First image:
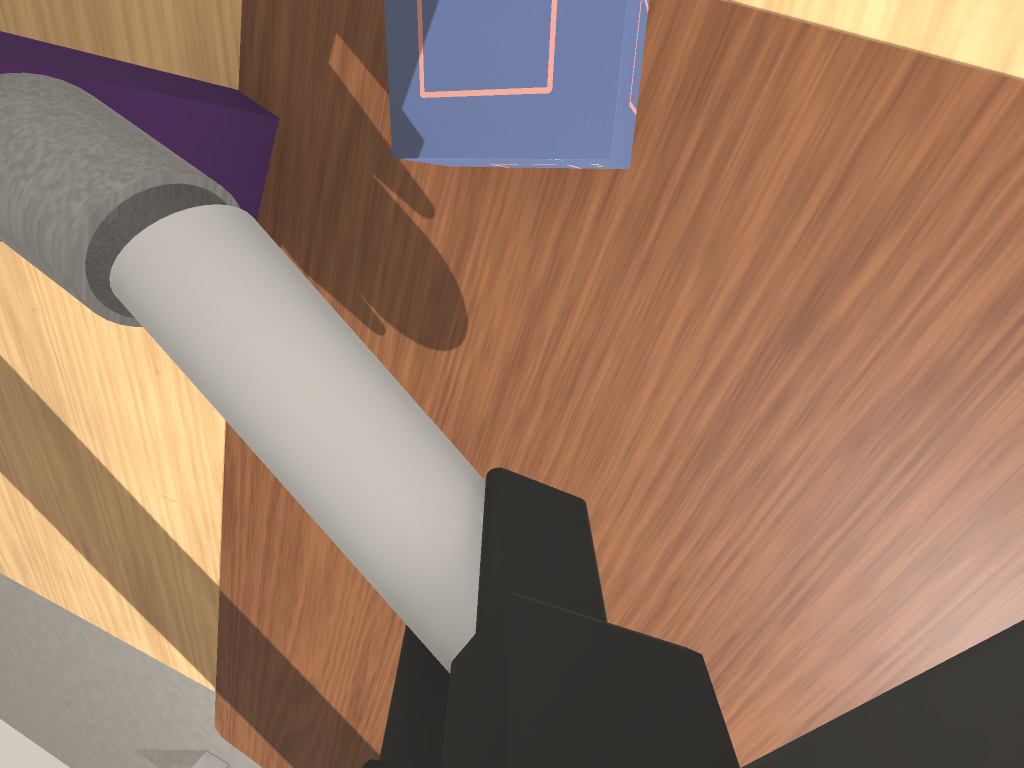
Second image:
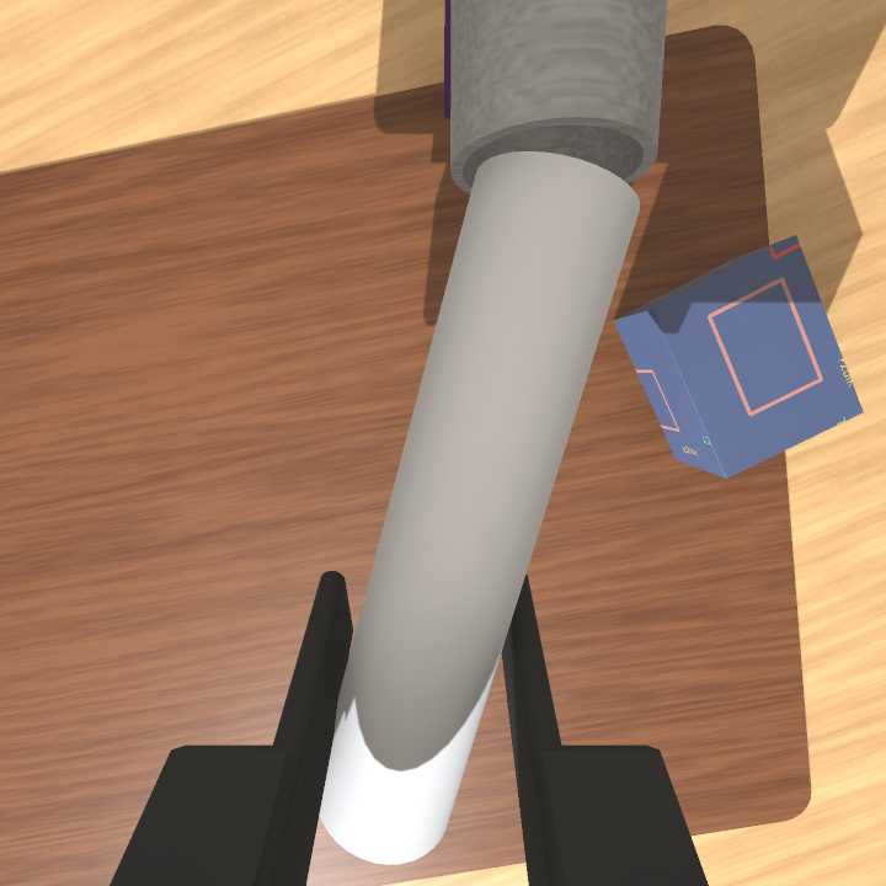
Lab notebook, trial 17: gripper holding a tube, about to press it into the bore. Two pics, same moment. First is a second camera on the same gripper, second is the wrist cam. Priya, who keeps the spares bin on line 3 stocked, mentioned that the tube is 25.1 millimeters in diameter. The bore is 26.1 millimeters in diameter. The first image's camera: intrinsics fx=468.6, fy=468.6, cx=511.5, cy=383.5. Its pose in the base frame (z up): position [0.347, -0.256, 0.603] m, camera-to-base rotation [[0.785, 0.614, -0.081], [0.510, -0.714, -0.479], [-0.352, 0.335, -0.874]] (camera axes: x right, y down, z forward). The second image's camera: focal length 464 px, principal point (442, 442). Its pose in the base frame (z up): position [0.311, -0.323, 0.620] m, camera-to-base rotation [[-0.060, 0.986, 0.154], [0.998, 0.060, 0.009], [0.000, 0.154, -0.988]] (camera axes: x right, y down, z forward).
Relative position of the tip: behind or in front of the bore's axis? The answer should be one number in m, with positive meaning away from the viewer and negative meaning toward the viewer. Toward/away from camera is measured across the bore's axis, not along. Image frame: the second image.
0.0011
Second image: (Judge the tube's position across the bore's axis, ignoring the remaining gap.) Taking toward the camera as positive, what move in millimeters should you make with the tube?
1.1 mm
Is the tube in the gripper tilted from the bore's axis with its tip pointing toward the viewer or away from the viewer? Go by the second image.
away
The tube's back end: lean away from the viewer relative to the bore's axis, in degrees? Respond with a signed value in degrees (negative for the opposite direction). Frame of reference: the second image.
-4
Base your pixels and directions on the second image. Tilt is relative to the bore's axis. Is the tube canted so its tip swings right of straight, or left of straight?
Right
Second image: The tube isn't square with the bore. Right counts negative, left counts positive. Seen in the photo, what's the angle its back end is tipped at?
15°
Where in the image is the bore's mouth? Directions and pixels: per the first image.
(171, 255)
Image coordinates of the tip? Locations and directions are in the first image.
(192, 259)
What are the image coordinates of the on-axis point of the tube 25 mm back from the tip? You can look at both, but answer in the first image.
(288, 368)
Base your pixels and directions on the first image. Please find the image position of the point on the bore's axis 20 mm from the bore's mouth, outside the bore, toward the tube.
(259, 319)
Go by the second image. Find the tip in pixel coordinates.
(554, 197)
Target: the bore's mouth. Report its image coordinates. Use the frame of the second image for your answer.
(549, 170)
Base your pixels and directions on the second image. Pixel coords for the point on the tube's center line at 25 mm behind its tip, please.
(508, 357)
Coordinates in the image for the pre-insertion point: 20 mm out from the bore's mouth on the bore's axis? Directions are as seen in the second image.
(544, 308)
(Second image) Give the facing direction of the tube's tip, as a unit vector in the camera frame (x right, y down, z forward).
[0.26, -0.96, -0.14]
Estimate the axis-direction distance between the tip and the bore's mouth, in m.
0.0034
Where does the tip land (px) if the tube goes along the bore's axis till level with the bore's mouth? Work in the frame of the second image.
(555, 172)
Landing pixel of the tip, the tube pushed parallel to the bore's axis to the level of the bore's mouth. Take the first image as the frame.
(177, 248)
